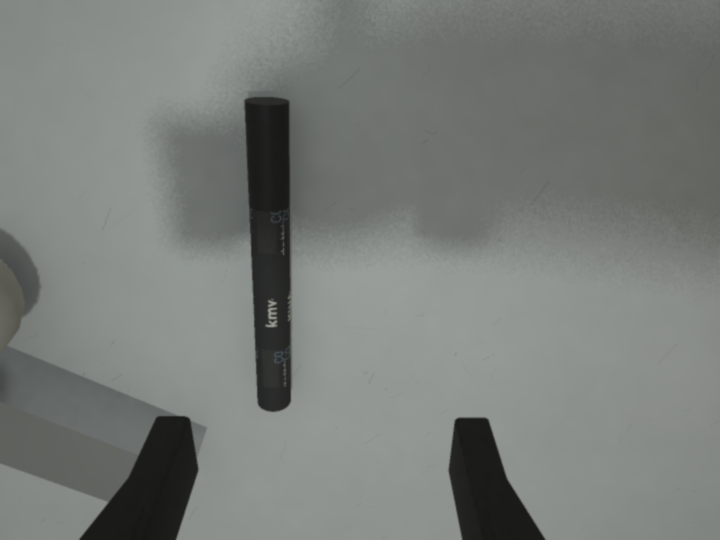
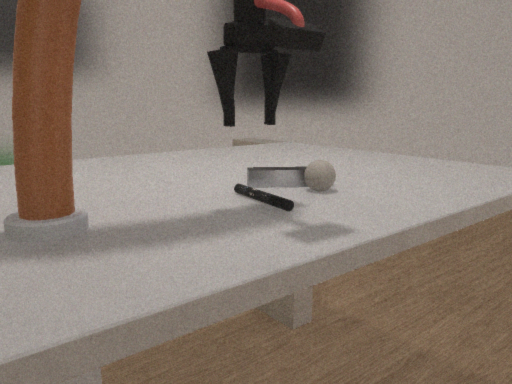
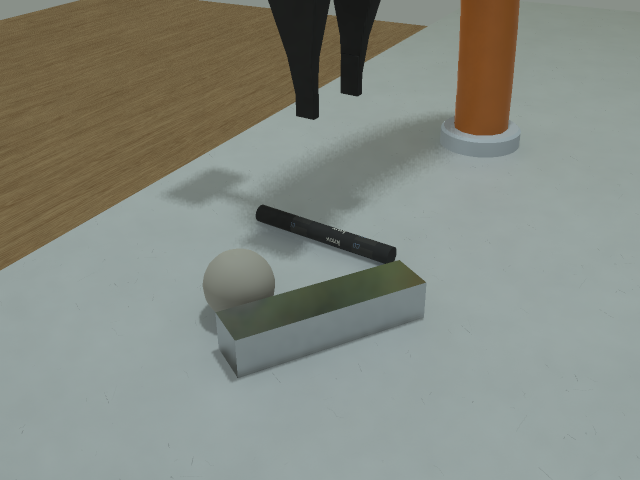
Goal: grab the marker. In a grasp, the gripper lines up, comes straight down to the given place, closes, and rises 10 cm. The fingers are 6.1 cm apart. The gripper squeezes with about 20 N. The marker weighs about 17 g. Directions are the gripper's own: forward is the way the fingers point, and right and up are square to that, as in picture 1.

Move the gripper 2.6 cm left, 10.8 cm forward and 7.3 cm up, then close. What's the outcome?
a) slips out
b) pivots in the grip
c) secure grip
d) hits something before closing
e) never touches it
e
